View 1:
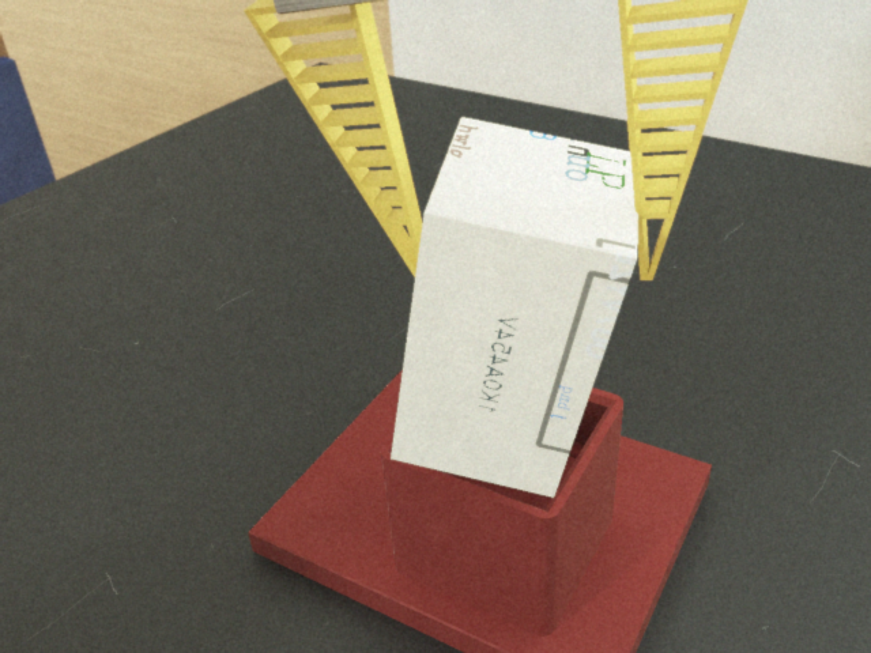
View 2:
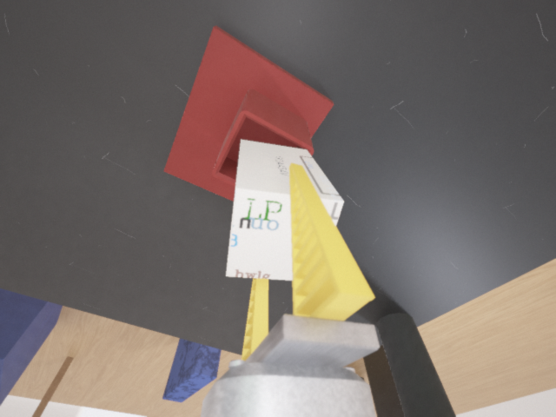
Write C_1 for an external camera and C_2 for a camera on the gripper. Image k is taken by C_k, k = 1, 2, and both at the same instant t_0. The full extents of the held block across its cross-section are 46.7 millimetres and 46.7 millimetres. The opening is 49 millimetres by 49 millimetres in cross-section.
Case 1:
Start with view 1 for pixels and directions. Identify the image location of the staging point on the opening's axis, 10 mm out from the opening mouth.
(504, 400)

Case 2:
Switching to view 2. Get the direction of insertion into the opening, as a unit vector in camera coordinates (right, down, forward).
[-0.01, -0.63, 0.78]

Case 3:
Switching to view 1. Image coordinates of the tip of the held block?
(484, 419)

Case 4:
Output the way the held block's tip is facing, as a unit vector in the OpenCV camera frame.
[-0.12, 0.75, 0.65]

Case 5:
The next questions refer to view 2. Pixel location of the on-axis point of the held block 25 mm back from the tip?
(271, 189)

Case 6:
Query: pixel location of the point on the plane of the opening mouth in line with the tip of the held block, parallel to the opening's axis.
(269, 170)

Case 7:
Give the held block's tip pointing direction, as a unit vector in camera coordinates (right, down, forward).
[-0.11, -0.47, 0.87]

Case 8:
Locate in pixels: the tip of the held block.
(269, 175)

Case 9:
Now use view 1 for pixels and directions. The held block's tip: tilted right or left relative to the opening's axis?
left

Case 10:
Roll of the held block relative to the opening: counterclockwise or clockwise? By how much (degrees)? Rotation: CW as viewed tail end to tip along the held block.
19° counterclockwise

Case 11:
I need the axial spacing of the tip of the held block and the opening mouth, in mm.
7.7

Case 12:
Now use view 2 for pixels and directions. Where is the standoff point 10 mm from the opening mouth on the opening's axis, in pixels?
(260, 169)

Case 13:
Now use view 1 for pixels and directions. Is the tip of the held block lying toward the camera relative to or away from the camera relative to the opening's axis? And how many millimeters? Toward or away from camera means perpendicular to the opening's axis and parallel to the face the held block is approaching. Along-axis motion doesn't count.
6.0 mm toward

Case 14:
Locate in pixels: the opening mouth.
(504, 425)

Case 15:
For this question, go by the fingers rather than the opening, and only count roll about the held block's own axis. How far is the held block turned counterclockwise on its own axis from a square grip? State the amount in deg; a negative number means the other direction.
6

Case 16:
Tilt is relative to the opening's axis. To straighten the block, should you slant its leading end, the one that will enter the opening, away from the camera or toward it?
toward

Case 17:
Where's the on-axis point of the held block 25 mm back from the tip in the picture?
(498, 359)

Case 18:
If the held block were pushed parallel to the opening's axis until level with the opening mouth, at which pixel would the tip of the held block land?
(484, 438)

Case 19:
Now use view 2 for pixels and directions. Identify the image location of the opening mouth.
(261, 162)

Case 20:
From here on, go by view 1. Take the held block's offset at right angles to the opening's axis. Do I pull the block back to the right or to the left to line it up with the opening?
right

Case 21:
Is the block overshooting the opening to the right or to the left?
left

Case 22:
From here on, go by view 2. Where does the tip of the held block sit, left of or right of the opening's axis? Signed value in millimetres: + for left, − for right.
-6.3

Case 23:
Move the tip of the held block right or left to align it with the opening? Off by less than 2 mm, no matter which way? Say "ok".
left
